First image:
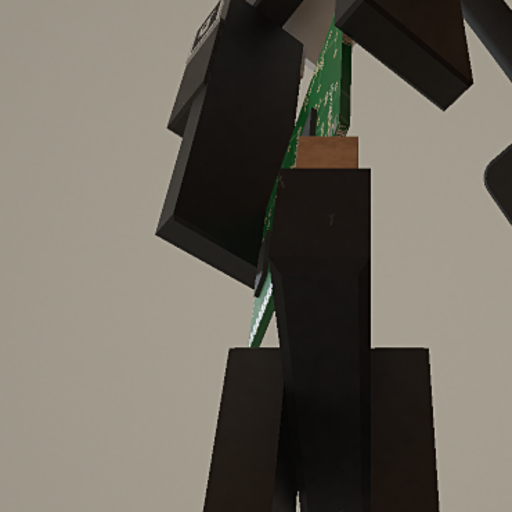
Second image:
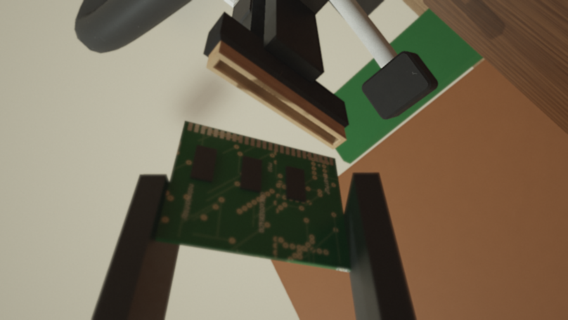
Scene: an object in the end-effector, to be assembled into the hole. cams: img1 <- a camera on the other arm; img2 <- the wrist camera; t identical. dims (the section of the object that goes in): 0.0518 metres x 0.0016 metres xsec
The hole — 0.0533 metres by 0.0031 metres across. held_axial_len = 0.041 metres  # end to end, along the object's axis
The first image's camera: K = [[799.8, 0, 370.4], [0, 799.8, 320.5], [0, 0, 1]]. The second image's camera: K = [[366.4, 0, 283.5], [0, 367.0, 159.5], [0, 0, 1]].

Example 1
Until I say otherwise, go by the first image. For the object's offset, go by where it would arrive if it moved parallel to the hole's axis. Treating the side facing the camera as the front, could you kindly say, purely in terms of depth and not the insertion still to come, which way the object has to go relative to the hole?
Toward the front
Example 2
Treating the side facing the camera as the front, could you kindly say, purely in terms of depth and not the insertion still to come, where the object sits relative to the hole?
Behind it
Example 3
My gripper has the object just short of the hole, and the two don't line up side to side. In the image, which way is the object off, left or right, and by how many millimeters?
Left, 7 mm
